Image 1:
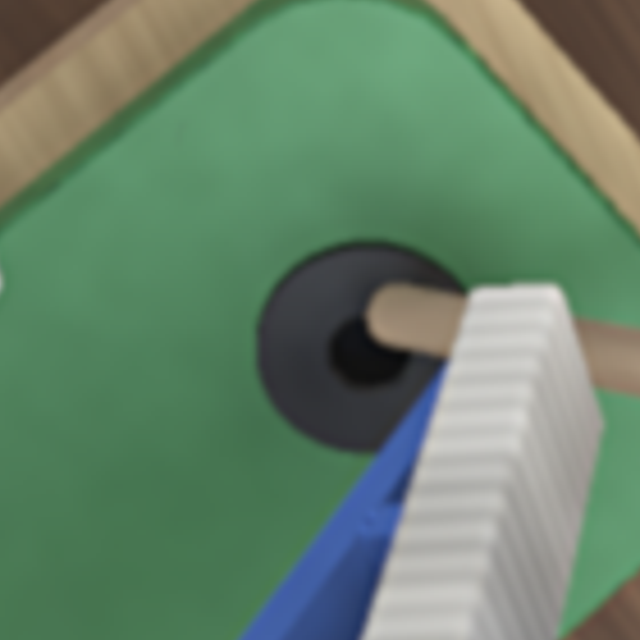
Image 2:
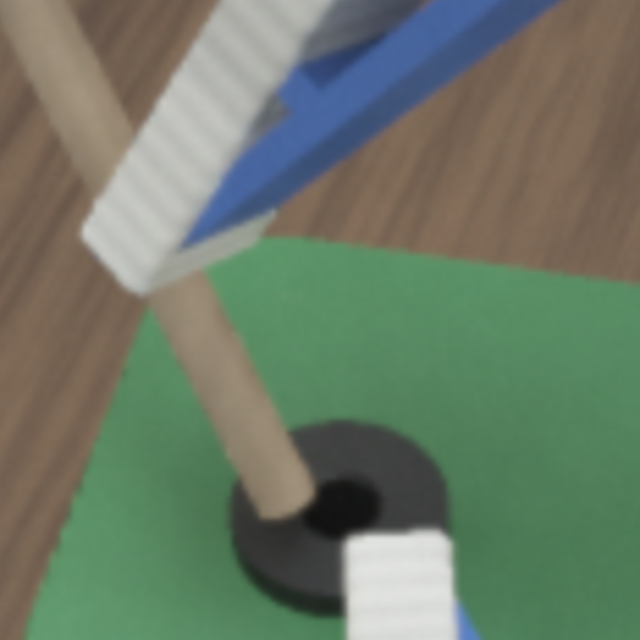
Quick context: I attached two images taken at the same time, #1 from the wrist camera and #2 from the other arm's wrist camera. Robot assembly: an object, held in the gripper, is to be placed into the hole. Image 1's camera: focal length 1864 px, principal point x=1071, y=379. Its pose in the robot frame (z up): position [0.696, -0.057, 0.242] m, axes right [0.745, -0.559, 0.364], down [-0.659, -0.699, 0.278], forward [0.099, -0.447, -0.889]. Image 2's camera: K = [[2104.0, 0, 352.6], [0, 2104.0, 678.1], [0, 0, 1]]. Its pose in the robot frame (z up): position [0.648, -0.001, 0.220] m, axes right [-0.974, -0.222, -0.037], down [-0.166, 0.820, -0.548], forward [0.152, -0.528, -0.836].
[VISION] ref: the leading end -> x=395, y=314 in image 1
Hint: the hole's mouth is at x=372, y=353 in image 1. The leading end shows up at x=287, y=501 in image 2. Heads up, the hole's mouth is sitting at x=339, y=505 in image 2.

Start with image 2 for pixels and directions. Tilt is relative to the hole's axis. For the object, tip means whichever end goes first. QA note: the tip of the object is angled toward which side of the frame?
Right
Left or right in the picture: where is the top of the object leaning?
Left
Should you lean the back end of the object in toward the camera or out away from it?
toward
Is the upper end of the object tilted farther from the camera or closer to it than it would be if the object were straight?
farther
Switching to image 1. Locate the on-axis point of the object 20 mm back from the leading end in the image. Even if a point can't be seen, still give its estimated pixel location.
x=582, y=351
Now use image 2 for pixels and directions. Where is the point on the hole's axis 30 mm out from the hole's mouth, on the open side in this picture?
x=316, y=178
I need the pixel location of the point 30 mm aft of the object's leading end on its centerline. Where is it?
x=79, y=100
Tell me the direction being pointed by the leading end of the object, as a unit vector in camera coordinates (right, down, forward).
[0.41, 0.78, 0.48]
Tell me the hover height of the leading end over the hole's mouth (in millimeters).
1.3 mm
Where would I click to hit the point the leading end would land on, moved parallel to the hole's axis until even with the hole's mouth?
x=288, y=512
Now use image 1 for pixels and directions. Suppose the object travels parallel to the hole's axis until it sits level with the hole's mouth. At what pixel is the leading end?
x=394, y=310
